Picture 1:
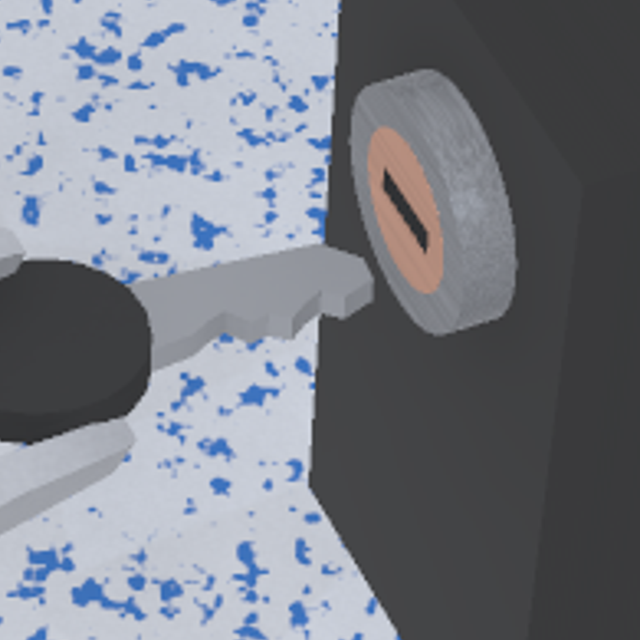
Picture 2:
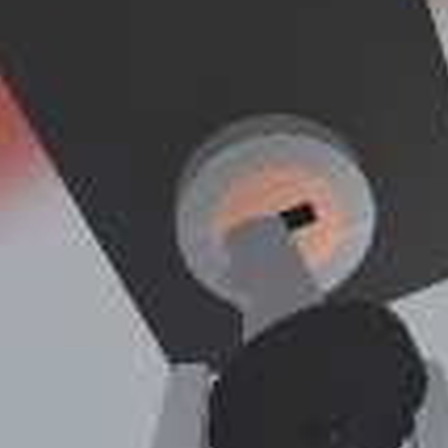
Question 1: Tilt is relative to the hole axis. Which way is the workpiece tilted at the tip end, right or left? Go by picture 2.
Left

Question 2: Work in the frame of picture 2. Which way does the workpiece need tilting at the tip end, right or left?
Right

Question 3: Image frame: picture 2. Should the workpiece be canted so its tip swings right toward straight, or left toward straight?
Right

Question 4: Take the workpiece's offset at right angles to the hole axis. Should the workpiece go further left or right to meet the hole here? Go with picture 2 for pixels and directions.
right

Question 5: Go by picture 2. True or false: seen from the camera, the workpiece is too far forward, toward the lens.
True

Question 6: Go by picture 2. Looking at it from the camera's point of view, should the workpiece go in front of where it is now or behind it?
behind

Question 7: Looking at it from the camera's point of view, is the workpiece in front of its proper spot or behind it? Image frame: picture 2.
front
